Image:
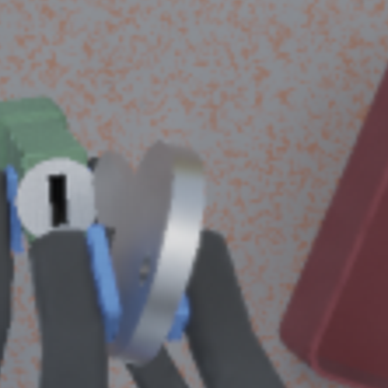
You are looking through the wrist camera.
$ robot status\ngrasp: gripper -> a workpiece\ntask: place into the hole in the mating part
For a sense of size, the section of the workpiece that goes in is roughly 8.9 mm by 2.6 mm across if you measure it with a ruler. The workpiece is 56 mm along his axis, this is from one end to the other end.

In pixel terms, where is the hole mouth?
[58, 200]
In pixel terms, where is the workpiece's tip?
[101, 175]
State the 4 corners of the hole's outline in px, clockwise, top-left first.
[47, 175], [65, 173], [69, 225], [51, 227]
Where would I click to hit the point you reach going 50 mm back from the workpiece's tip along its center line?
[160, 270]
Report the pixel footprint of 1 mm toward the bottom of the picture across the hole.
5.5
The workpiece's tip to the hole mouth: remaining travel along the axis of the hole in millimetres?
26 mm
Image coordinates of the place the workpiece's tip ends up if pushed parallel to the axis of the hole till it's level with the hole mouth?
[74, 142]
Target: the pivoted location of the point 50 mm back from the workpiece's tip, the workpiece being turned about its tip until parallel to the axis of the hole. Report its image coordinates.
[181, 268]
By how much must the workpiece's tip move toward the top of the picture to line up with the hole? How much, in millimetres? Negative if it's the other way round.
-10
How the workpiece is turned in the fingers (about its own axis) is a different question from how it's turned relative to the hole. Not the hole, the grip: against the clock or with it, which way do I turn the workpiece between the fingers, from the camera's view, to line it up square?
against
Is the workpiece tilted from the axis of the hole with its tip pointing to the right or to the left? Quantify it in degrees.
Right, 2.8°
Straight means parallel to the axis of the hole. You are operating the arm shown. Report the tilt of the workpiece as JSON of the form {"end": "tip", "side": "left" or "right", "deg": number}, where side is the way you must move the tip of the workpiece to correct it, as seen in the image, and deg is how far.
{"end": "tip", "side": "left", "deg": 2.8}
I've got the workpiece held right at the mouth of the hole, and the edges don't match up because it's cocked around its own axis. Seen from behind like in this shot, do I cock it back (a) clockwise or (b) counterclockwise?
b
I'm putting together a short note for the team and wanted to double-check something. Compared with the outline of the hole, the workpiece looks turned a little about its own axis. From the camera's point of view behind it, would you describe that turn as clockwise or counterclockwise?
Clockwise
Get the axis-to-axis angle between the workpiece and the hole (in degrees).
2.8°
